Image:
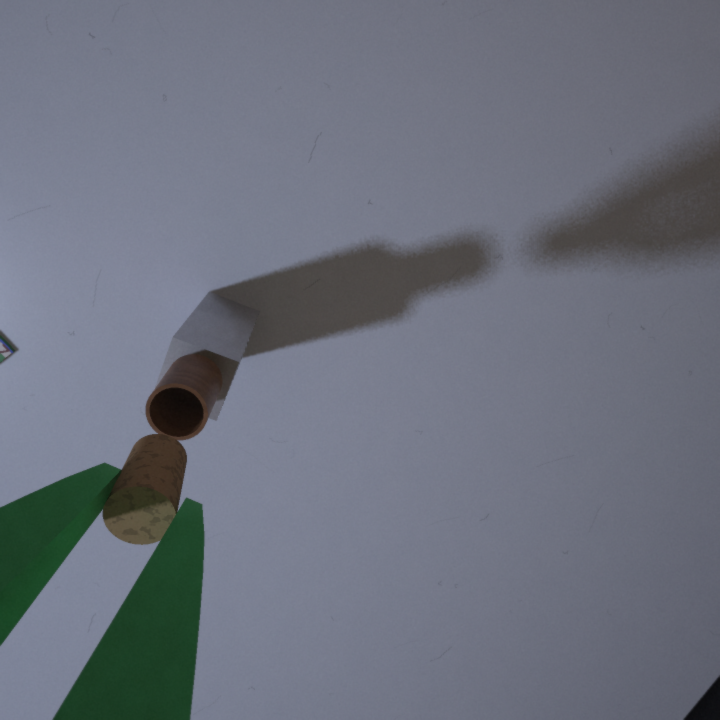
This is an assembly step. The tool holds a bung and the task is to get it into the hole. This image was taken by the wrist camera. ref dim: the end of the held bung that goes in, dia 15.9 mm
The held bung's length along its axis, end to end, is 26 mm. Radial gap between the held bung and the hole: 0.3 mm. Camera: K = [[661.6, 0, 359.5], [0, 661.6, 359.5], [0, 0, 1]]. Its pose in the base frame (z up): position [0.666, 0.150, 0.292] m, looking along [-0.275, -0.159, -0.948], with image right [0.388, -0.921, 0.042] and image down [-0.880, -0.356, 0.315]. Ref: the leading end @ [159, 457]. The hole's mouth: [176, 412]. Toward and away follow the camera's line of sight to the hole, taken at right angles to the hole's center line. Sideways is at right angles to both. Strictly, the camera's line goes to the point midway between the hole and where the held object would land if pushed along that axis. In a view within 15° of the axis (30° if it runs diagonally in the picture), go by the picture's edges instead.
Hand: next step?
Tilt the bung's rear end 5.5° left and 3.1° toward the camera, pivoting on its leading end. Shift the bung 1.8 mm left and 2.0 mm toward the camera. Then push it straight in.

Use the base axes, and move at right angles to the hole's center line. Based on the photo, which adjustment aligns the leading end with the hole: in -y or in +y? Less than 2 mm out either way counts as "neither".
neither

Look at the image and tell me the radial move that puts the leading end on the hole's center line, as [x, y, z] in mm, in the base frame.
[2.2, 1.5, 0.0]

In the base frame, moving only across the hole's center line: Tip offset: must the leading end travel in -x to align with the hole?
no

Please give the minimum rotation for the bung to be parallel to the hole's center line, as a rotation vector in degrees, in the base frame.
[-5, 4, 0]

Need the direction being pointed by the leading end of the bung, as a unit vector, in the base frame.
[0.07, 0.09, -0.99]
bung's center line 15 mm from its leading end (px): [148, 489]
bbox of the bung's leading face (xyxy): [130, 433, 186, 480]
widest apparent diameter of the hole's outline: 55 px
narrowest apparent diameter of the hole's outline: 48 px
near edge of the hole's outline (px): [188, 390]
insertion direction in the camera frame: [-0.04, -0.32, 0.95]
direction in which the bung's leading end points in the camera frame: [-0.10, -0.40, 0.91]
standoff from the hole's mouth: 25.3 mm
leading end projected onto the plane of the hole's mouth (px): [179, 420]
